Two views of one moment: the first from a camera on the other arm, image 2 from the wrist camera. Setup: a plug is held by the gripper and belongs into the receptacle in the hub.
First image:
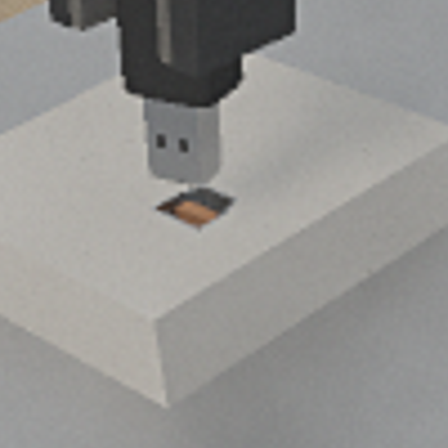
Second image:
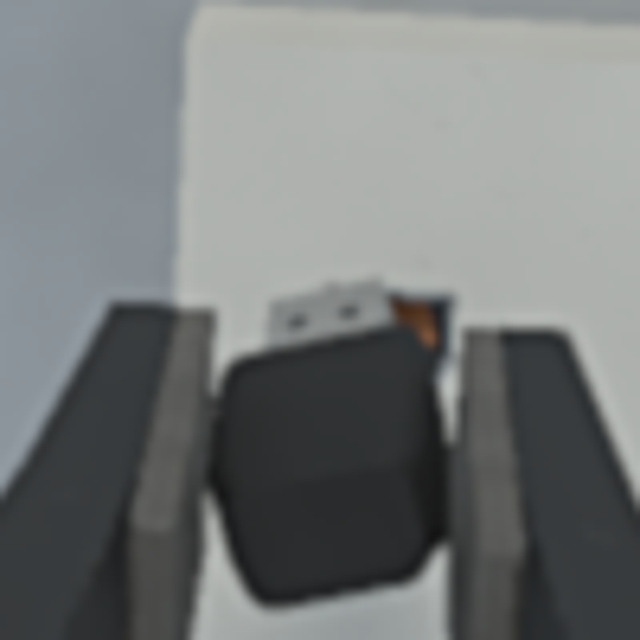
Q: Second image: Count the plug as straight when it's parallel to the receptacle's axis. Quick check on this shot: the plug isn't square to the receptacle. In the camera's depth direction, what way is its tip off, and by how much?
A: Toward the camera, 2°

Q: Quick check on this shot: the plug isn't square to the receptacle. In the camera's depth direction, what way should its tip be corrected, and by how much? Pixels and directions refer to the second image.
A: Away from the camera, 2°

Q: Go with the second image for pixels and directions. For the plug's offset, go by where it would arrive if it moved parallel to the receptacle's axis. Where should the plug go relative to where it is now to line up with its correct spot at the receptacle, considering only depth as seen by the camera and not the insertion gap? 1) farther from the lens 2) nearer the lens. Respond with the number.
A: 1

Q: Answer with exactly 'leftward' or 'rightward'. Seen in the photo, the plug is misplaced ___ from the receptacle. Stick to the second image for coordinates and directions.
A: leftward

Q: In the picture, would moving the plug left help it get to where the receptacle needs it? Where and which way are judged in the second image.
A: No

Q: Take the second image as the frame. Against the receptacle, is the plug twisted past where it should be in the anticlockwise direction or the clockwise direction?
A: anticlockwise

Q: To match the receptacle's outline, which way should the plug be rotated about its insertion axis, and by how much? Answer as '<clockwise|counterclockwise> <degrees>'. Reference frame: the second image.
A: clockwise 17
